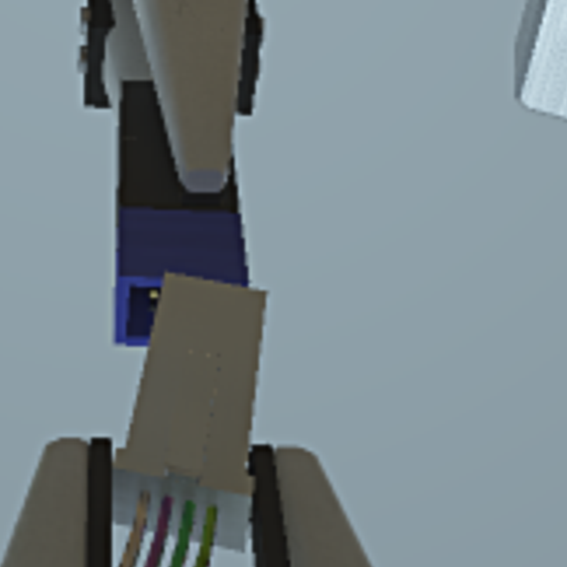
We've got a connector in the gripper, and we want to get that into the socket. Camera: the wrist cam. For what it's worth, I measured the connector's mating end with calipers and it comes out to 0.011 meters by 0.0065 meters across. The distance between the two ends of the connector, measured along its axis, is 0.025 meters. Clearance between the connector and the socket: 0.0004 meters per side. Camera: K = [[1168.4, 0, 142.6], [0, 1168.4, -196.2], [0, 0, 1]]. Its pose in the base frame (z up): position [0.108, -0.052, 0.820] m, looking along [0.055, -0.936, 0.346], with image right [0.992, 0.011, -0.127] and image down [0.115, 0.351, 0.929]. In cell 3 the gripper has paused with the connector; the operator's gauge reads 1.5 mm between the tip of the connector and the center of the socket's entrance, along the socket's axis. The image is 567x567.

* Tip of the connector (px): [213, 302]
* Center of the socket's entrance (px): [180, 313]
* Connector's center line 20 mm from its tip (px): [186, 464]
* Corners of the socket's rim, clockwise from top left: [129, 285], [237, 290], [230, 341], [125, 336]
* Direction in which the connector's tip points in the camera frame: [0.18, -0.35, 0.92]
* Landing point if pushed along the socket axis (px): [212, 292]
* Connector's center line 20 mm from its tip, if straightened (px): [228, 467]

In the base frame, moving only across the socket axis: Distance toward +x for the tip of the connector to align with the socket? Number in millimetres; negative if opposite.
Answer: -3.1

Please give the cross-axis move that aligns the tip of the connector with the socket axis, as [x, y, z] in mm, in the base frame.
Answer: [-3.1, 0.0, 3.4]

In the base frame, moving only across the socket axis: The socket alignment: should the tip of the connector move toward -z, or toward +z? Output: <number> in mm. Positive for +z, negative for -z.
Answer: +3.4

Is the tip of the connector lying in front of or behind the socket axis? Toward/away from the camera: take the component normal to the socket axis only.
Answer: In front

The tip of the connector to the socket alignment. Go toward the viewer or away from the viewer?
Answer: Away

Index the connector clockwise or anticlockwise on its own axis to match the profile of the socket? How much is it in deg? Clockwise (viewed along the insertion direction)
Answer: 0°

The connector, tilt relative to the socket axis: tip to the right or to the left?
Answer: Right

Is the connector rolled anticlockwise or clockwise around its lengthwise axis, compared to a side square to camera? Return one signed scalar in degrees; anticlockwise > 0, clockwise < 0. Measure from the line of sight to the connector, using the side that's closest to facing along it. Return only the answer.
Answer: +3

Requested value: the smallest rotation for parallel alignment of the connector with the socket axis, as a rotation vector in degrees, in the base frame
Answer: [-1, 0, -11]
